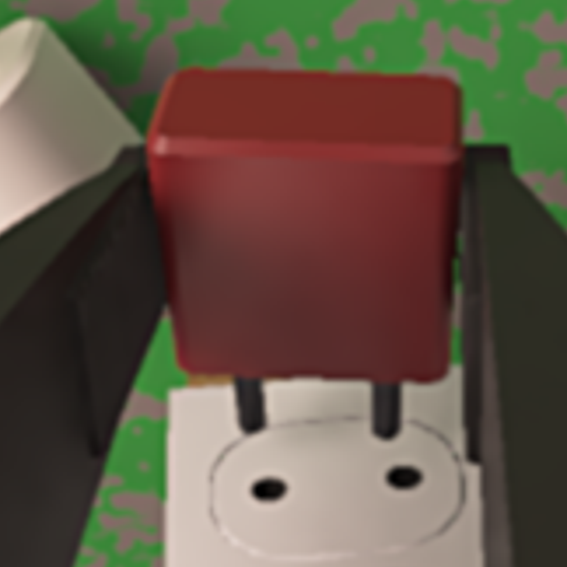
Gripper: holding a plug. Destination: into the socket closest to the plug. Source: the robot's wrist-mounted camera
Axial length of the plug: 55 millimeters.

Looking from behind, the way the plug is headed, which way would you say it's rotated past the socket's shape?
Clockwise.
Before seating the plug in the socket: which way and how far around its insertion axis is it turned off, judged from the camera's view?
clockwise 9°
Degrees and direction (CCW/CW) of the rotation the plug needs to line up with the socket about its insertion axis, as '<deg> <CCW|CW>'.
9 CCW
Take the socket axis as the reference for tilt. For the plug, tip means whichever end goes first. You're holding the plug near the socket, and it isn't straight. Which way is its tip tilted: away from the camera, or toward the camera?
away
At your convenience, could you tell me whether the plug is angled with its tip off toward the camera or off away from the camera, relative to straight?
Away
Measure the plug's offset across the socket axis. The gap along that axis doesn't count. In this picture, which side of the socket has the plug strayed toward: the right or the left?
It has strayed toward the left.
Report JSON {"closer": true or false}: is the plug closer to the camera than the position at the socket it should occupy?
{"closer": false}
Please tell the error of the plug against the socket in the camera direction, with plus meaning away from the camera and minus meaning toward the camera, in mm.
+6.8 mm
